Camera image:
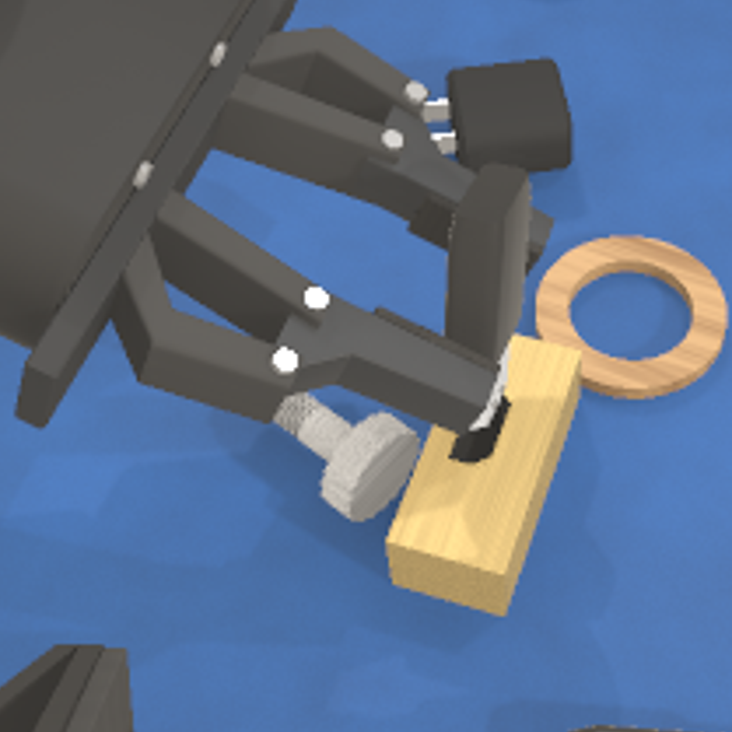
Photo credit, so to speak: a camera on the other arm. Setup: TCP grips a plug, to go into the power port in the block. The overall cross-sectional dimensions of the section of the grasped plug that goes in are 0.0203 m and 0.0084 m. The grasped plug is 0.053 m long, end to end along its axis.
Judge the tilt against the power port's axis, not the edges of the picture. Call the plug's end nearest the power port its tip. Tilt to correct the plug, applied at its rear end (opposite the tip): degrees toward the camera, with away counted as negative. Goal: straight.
17°
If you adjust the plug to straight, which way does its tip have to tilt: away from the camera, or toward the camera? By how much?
Away from the camera, 17 degrees
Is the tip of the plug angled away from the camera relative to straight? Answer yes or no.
no
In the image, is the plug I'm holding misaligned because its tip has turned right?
No
